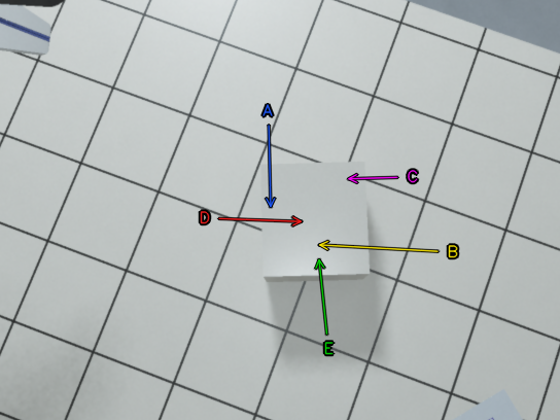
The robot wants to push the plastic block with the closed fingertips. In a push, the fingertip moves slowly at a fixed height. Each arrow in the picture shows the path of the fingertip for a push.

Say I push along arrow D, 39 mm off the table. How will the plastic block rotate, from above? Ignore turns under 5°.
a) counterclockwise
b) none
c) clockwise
b
